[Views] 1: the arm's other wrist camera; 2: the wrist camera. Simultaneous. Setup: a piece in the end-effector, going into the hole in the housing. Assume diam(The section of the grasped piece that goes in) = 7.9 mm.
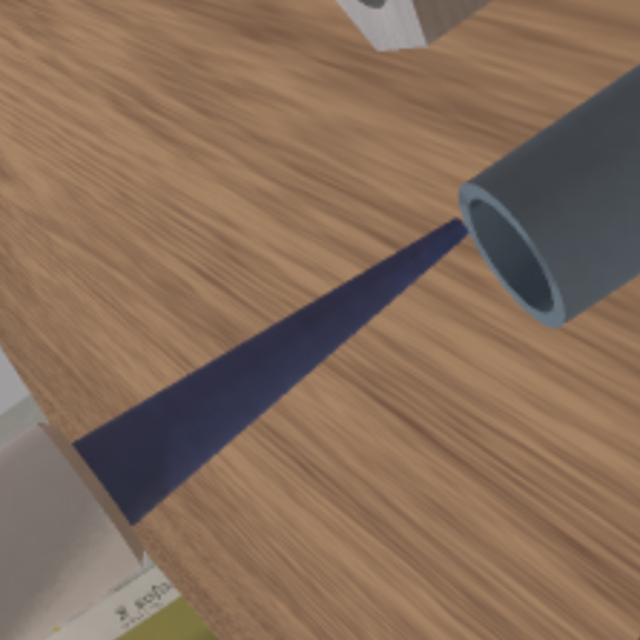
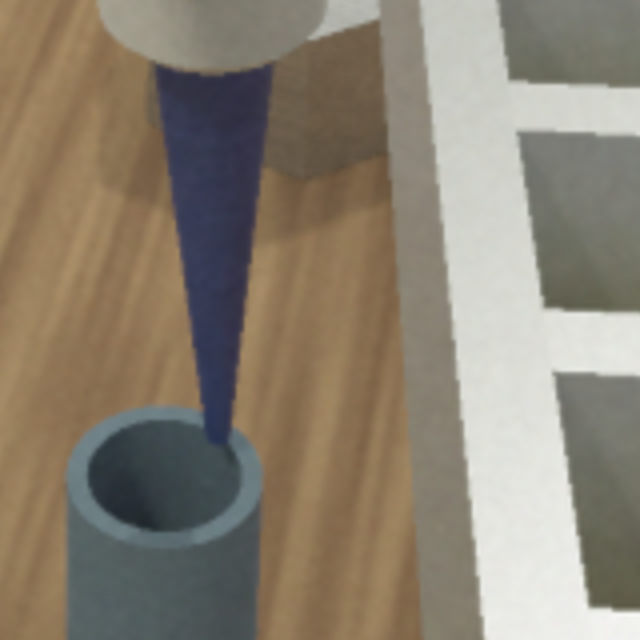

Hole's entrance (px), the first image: (510,256)
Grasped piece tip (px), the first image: (462,226)
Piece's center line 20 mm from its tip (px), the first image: (226,395)
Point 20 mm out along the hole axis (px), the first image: (267,419)
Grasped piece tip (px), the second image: (218,436)
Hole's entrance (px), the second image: (164,474)
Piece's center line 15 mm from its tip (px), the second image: (215,242)
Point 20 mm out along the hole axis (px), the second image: (170,212)
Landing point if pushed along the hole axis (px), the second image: (217,452)
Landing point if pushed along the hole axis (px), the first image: (477,215)

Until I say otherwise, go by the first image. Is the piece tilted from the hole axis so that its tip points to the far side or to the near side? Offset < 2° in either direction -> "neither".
neither

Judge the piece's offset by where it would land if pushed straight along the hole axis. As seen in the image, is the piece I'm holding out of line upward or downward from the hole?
upward

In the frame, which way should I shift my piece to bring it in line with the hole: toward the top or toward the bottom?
bottom

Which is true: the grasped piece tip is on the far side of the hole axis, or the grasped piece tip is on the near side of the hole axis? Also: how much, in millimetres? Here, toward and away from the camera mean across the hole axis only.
Far side, 1.1 mm

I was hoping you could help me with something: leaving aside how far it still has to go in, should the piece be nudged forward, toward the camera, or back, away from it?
forward

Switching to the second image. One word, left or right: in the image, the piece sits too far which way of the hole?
right

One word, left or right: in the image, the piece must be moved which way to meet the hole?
left
